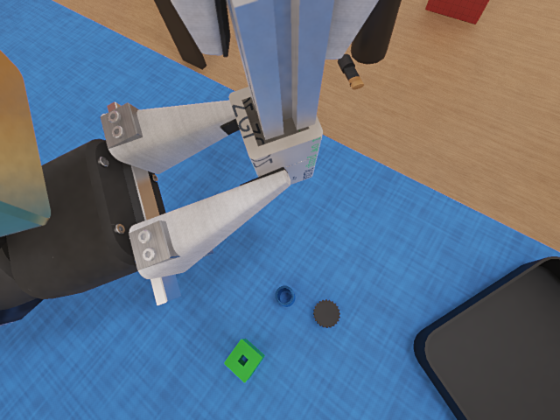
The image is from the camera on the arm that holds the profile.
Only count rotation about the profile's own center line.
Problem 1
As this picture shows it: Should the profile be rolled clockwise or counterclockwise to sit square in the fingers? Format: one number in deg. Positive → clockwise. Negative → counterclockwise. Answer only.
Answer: 18
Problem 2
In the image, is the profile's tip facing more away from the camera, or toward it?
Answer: away
